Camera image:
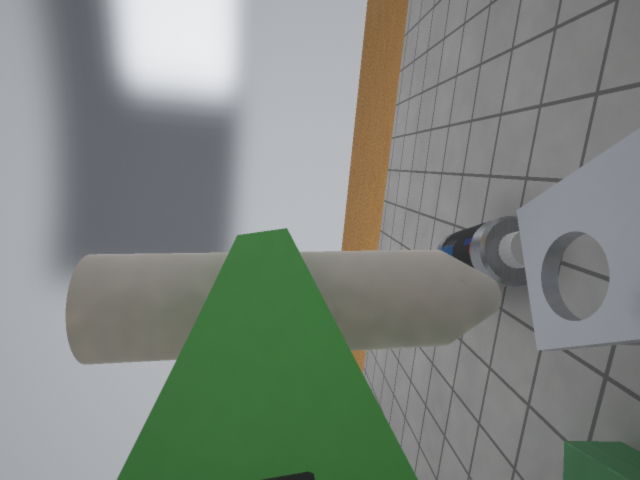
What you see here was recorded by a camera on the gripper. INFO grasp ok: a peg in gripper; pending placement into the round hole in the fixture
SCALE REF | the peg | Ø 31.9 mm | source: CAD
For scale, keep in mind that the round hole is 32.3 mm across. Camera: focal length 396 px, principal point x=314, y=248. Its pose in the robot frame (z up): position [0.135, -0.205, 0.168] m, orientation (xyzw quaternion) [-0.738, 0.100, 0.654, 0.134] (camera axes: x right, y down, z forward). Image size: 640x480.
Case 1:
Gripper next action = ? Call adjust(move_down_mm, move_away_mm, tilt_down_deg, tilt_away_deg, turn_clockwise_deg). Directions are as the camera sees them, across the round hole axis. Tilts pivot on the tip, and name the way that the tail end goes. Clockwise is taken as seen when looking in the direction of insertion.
adjust(-8.6, 3.4, -5, 2, 0)
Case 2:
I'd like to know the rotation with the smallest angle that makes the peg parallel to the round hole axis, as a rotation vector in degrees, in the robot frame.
[-5, -1, 0]
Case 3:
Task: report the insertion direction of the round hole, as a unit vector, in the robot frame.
[0.00, 0.00, -1.00]
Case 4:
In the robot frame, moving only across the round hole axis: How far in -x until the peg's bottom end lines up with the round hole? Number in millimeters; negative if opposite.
0.9
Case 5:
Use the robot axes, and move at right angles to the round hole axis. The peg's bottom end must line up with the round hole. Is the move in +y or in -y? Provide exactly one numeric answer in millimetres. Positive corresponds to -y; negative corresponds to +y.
-9.2
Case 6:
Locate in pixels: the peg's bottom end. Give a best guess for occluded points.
x=490, y=295
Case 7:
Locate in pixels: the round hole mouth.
x=571, y=275
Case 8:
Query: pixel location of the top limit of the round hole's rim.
x=572, y=231
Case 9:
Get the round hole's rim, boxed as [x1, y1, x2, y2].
[541, 231, 609, 321]
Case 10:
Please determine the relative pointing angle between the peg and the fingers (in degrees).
89°
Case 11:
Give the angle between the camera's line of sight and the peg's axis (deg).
58°
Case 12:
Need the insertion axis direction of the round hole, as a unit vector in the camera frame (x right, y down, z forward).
[0.99, 0.07, 0.11]
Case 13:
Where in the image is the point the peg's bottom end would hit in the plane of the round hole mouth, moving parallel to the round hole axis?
x=578, y=300
